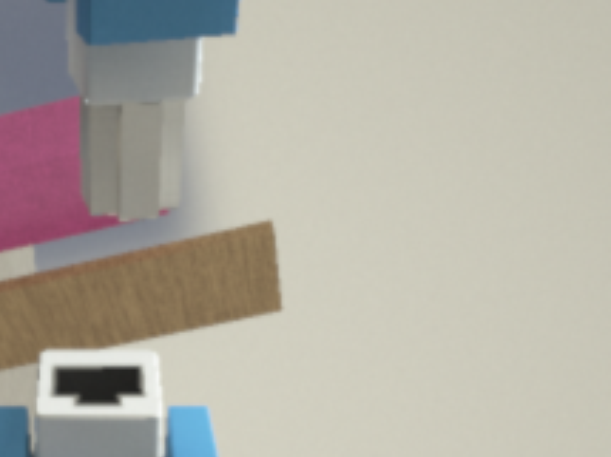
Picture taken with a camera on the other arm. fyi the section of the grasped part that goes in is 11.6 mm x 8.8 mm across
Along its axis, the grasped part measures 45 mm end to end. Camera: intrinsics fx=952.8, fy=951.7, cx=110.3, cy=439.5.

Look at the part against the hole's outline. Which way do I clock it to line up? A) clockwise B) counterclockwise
A
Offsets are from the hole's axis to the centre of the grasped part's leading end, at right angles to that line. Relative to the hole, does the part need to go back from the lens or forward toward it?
Forward toward the lens, 2.3 mm.
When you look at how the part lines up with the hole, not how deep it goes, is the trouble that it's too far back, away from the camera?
Yes
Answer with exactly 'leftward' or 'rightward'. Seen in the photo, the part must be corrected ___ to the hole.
leftward
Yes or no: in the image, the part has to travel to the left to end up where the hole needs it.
Yes
